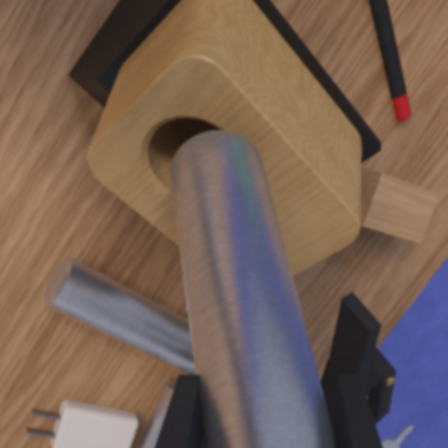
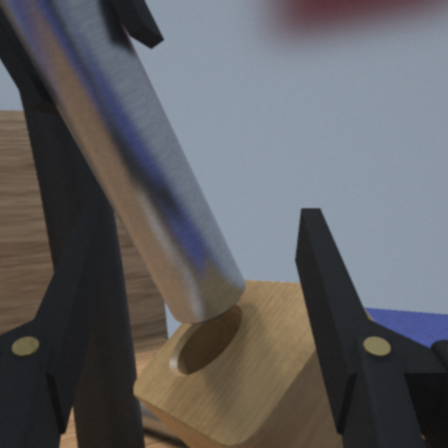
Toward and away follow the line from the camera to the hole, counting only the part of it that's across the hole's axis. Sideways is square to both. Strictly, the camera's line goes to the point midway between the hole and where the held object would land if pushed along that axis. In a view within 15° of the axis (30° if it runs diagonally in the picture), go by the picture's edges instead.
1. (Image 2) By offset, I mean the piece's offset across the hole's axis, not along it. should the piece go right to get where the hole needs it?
no

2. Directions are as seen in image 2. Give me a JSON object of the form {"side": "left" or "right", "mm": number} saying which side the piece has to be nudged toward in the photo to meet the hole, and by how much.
{"side": "left", "mm": 11}

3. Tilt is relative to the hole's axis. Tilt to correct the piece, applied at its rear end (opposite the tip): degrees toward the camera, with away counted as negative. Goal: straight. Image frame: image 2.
-6°

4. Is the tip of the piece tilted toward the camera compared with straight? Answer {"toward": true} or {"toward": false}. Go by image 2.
{"toward": false}

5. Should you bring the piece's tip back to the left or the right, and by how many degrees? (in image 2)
The right, 13°

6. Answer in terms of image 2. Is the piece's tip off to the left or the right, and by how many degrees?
The left, 13°

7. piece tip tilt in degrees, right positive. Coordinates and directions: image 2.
-13

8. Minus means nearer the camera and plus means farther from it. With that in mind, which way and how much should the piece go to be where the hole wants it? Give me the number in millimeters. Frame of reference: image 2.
-1 mm

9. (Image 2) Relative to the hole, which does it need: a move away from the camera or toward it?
toward
